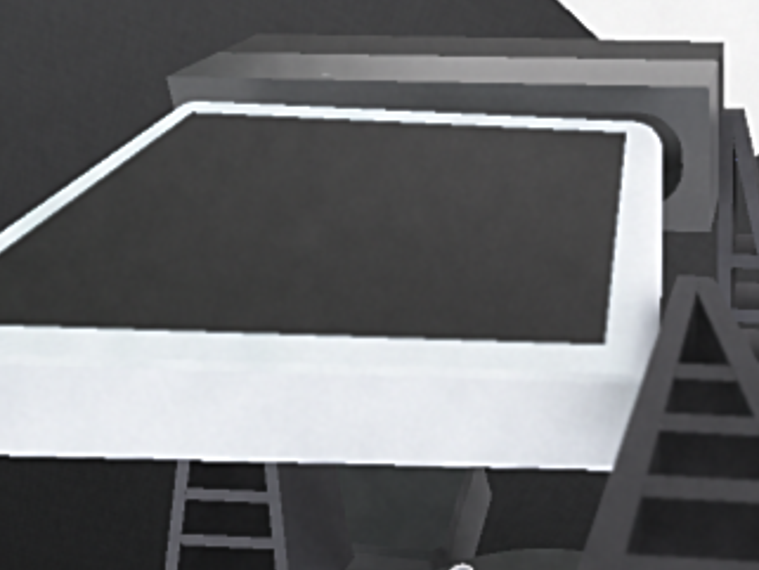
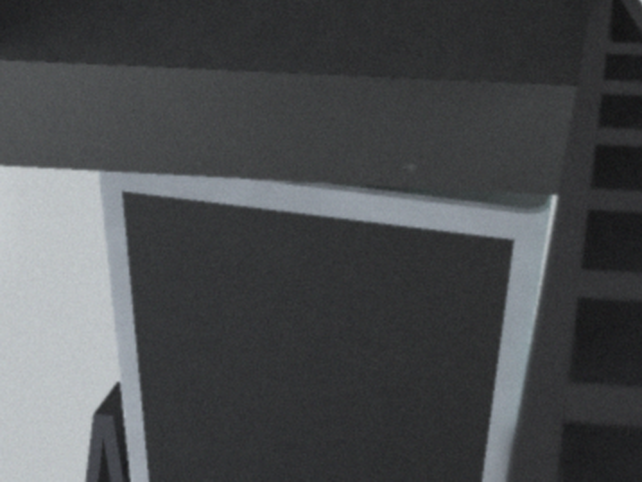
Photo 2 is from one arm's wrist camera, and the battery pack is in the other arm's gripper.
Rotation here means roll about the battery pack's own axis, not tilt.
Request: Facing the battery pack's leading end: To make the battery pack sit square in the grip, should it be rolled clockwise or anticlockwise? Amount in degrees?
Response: Clockwise, 2 degrees
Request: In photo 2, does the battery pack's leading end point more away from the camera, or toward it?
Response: Toward
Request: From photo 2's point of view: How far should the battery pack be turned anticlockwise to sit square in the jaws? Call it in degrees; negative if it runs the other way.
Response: -2
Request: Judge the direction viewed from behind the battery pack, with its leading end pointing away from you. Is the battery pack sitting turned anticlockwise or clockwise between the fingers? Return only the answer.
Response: Clockwise
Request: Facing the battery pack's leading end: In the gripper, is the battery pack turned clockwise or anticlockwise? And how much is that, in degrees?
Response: Anticlockwise, 2 degrees
